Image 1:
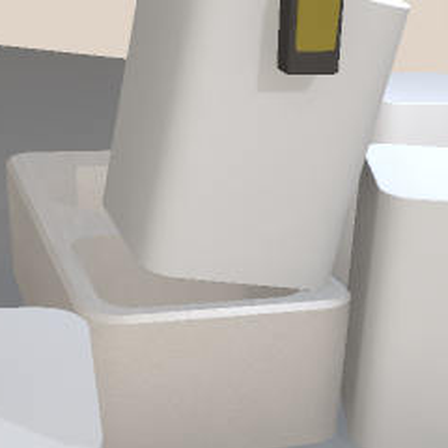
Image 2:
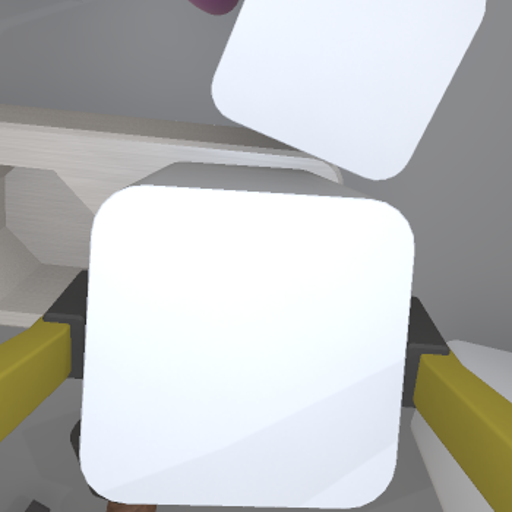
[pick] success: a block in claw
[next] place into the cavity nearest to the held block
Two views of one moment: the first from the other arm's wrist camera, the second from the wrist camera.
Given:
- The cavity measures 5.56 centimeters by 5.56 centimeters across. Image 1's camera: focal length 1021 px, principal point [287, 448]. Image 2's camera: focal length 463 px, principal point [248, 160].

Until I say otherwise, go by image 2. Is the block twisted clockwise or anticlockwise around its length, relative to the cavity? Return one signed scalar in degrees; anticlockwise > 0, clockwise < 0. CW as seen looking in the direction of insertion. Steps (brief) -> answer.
Across its leading end, its midline runs from [152, 243] to [318, 252]
Matched to the cavity, that would run from [152, 241] to [318, 254]
So it's rolled about 1° anticlockwise
Answer: +1
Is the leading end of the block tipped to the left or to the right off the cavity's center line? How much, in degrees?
4° left
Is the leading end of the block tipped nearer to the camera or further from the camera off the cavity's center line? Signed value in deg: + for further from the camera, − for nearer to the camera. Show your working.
Leading end at [236, 248]
50 mm back along its center line: [242, 302]
If it were straight, that would be at [222, 337]
The difference has a component of 34.9 px nearer to the camera
At about 4.08 px/mm, that's 34.9 / 4.08 = 8.6 mm
Its rear end leans asin(8.6 / 50) = 10° that way, so its leading end points further from the camera
Answer: +10
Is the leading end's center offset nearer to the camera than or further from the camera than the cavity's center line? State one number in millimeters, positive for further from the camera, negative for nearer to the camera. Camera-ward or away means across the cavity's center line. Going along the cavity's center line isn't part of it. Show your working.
Image 2: leading end at [236, 248], cavity at [234, 264]
Image 1: leading end at [213, 242], cavity at [182, 264]
Let g be the gap along the axis, d the offset away from image 2's camera, and s the offset to the right in image 2
s ≈ -0.1 mm
In image 2 it looks -5.1 mm out along the axis: 0.42 g + 0.91 d = -5.1
In image 1 it looks 6.5 mm out along the axis: 0.94 g - 0.08 d - 0.34 s = 6.5
Solving: g = 6.2 mm, d = -8.4 mm
Answer: -8.4
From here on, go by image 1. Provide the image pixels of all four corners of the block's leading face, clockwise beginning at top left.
[96, 194], [268, 215], [336, 293], [143, 275]
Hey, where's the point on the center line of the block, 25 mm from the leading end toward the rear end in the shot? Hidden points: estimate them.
[233, 155]
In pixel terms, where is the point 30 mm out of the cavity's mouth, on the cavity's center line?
[185, 157]
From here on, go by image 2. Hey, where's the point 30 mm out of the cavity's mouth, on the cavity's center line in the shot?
[227, 309]
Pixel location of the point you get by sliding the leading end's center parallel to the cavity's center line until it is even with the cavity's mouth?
[237, 241]
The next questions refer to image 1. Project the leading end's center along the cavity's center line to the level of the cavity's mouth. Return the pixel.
[212, 263]
